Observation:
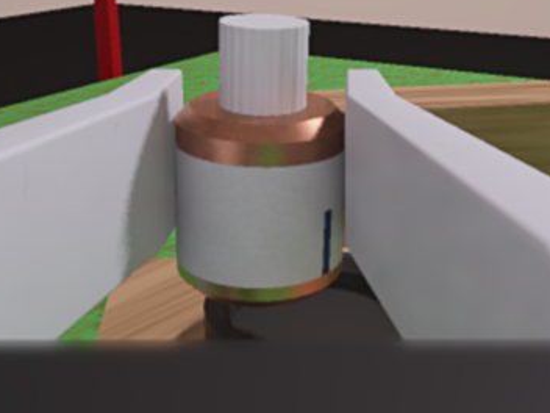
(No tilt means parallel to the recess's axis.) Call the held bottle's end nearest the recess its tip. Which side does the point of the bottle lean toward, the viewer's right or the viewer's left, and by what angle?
The viewer's left, 3°
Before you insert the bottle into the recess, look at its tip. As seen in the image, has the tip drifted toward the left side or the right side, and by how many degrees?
The left side, 3 degrees
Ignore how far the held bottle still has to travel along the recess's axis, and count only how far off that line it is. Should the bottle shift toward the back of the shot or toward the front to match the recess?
Toward the back
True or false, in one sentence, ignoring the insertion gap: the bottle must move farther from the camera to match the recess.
True, it must move farther from the camera.
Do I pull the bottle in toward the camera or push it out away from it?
Push it out away from the camera, 4.3 mm.
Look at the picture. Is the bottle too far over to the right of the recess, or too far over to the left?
left
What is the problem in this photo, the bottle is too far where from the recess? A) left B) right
A
